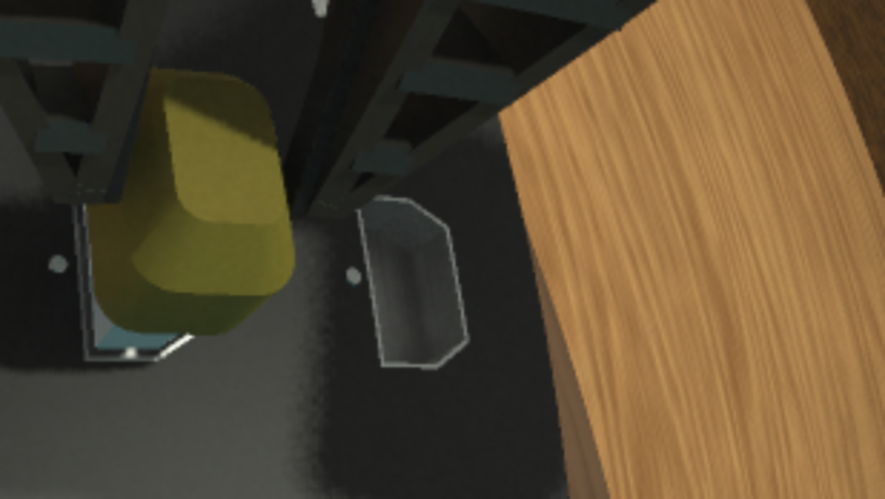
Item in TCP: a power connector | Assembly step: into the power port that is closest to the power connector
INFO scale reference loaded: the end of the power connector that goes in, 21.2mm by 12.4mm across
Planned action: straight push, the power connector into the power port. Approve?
Yes. It's lined up and straight, so slide it straight in.
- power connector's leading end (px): [139, 261]
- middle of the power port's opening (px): [135, 267]
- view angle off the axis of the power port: 28 deg
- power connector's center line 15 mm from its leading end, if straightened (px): [179, 206]
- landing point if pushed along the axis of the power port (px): [135, 266]
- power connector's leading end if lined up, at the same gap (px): [139, 262]
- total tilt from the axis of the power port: 1 deg
